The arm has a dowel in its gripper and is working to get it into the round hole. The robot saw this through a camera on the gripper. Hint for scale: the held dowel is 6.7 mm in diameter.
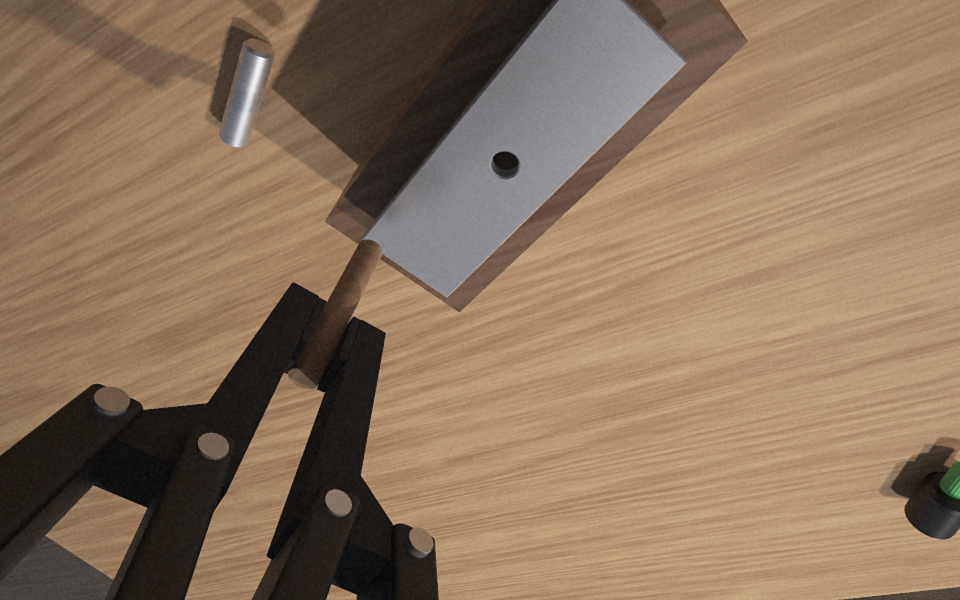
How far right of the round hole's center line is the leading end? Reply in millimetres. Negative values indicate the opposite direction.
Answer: -25.2
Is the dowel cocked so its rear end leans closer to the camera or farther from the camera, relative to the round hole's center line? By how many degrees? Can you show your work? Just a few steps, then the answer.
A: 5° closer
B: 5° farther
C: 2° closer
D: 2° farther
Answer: Leading end at (370, 249)
30 mm back along its center line: (328, 329)
If it were straight, that would be at (336, 323)
The difference has a component of 8.4 px farther from the camera
At about 3.1 px/mm, that's 8.4 / 3.1 = 2.7 mm
Its rear end leans asin(2.7 / 30) = 5° that way, so its leading end points closer to the camera
Answer: B
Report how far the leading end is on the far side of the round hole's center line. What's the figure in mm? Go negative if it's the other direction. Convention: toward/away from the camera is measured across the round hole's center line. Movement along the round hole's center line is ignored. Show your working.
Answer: Leading end at (370, 249), round hole at (504, 165)
Gap along the axis ≈ 10.2 mm
Pushed straight in, it lands at (379, 229)
Its miss has a component of 102.9 px farther from the camera
Scale that way ≈ 3.27 px/mm
Offset = 102.9 / 3.27 = 31.5 mm
Answer: 31.5
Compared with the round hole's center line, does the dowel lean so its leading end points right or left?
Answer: right
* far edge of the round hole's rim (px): (499, 176)
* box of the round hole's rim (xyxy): [490, 152, 518, 177]
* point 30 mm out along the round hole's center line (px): (491, 229)
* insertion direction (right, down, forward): [0.12, -0.62, 0.77]
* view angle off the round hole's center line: 27°
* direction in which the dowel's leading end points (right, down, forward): [0.19, -0.67, 0.72]
